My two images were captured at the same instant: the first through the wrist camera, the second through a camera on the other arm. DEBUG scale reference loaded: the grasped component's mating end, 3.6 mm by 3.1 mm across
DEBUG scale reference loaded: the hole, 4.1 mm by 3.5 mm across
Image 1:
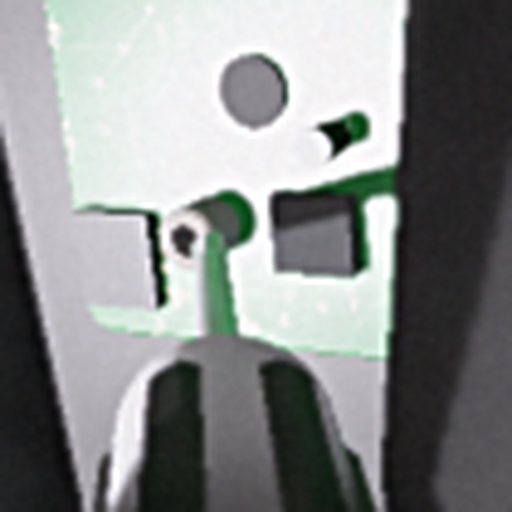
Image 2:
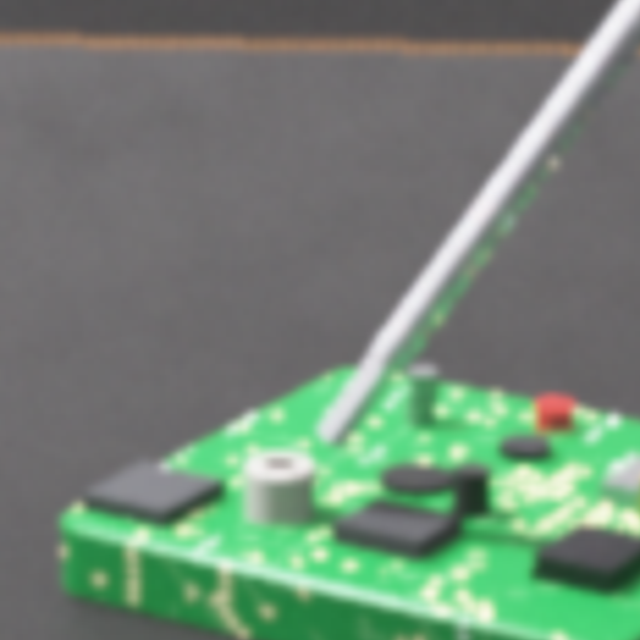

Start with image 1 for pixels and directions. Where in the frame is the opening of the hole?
[185, 241]

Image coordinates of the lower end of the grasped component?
[210, 246]

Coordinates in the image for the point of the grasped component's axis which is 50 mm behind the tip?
[221, 378]

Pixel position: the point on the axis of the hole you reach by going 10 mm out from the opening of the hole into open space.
[132, 270]

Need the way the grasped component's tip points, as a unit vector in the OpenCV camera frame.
[-0.04, -0.31, 0.95]

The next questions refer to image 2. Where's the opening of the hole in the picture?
[280, 463]

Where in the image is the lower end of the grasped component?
[331, 437]

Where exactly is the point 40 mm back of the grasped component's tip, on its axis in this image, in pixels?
[574, 104]

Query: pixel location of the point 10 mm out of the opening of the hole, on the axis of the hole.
[281, 362]

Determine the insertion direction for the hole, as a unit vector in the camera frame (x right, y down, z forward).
[0.01, 0.86, 0.50]

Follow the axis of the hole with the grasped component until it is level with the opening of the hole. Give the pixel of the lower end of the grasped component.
[330, 470]

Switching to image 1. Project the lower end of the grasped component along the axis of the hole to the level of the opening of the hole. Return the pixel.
[227, 237]

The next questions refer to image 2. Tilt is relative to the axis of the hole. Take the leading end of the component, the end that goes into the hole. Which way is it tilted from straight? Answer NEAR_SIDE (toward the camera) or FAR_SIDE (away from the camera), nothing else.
FAR_SIDE

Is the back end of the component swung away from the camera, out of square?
No

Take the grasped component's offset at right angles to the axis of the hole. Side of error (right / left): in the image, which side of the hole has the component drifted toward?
Right

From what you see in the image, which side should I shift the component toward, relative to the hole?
The left

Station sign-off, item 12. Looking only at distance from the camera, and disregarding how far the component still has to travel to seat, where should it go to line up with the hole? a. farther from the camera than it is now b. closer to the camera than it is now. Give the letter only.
a

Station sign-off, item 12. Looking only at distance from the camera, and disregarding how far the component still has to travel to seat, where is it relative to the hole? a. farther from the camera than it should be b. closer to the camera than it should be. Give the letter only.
b

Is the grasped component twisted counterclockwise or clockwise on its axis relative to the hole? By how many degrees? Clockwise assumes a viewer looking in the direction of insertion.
Can't tell exactly from this view: probably between 1° clockwise and 34° counterclockwise. A closer look or another angle would help.
